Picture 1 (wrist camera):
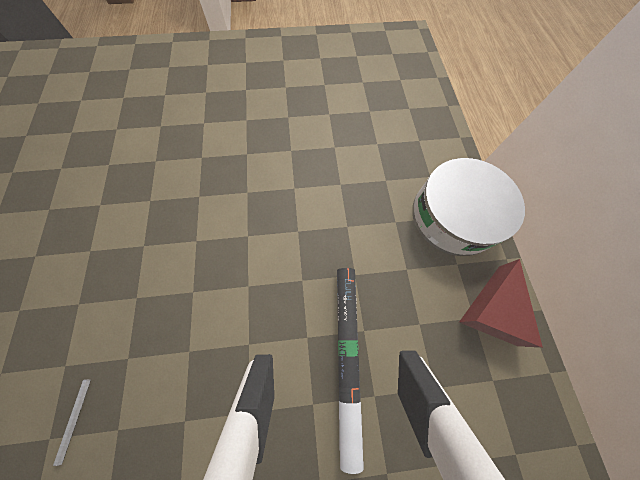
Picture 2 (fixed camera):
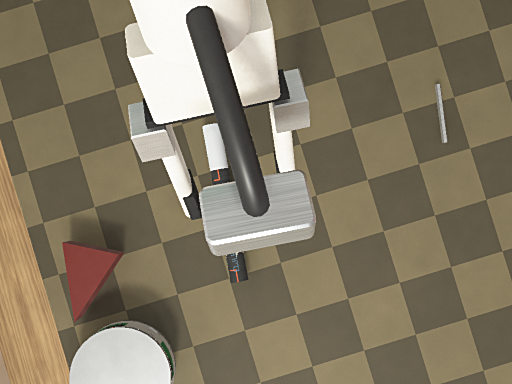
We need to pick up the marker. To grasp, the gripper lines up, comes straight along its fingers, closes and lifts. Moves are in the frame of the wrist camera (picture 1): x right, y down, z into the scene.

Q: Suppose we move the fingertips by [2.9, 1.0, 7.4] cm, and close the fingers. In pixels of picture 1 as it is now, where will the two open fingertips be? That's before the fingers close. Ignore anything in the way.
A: [327, 338] and [405, 336]

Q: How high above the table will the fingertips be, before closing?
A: 1.3 cm

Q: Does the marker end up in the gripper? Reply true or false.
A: true

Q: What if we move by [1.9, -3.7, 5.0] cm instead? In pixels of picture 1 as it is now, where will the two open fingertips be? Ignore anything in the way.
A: [314, 284] and [402, 282]

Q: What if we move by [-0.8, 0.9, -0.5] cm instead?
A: [254, 400] and [384, 396]

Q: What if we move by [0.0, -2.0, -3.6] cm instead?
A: [254, 375] and [429, 370]

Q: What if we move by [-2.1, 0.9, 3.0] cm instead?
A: [248, 364] and [349, 361]

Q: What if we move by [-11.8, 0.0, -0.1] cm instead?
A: [33, 377] and [161, 373]

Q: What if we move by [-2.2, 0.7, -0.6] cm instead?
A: [223, 398] and [355, 394]

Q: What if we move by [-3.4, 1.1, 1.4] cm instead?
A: [216, 383] and [329, 380]

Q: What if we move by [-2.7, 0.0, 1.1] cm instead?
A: [227, 364] and [341, 361]
